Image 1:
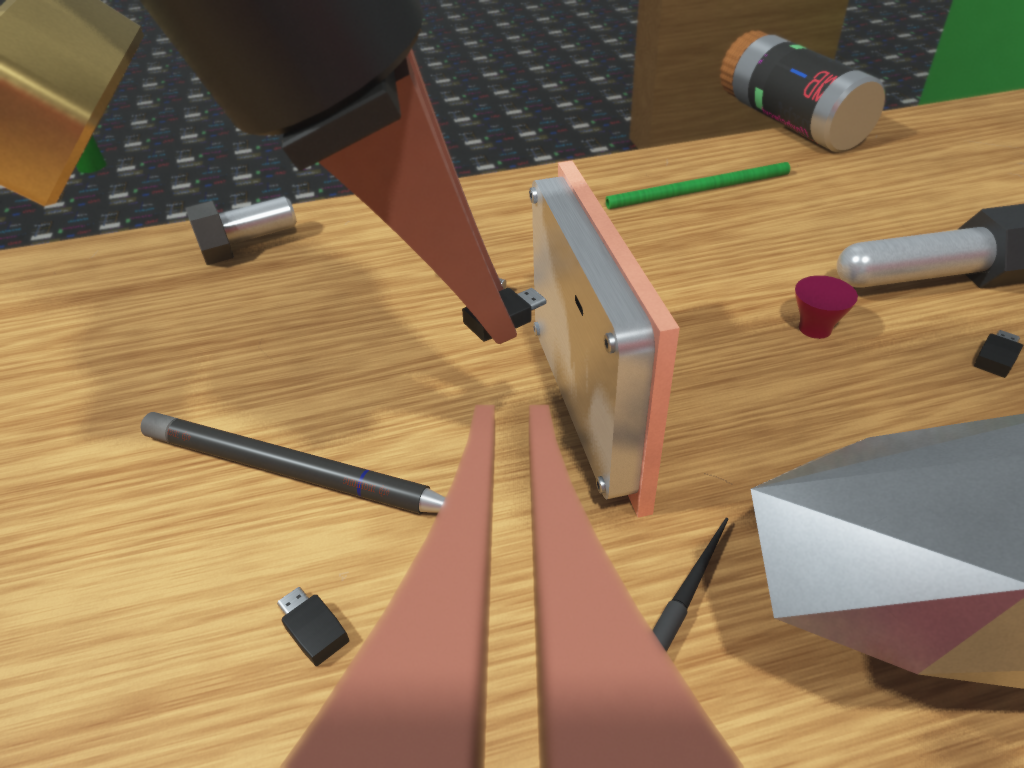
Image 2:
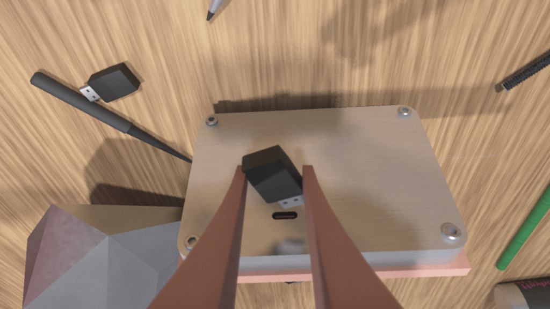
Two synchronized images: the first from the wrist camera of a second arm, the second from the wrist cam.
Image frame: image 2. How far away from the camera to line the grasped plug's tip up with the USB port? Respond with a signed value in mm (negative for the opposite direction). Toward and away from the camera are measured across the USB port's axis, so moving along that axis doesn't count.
3.7
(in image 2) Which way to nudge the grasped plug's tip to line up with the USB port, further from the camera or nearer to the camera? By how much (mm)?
3.7 mm further
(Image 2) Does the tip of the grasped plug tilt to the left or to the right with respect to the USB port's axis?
right
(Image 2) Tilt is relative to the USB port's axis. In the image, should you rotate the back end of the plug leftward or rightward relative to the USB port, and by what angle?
Rightward, 22°
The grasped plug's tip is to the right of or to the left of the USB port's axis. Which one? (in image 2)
right
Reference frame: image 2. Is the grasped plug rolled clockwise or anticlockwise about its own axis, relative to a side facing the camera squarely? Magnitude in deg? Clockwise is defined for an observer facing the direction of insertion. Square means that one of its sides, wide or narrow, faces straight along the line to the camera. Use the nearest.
28° clockwise
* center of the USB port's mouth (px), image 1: [578, 305]
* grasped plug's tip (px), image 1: [538, 295]
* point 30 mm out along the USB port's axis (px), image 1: [484, 321]
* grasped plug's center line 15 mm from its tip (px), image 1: [498, 313]
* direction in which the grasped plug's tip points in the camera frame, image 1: [0.82, -0.41, 0.41]
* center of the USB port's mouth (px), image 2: [284, 215]
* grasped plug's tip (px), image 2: [294, 203]
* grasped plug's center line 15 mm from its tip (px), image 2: [274, 176]
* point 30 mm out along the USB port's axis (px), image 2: [281, 156]
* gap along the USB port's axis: 11.9 mm
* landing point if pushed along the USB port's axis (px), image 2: [295, 224]
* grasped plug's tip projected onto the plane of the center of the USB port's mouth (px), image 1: [576, 289]
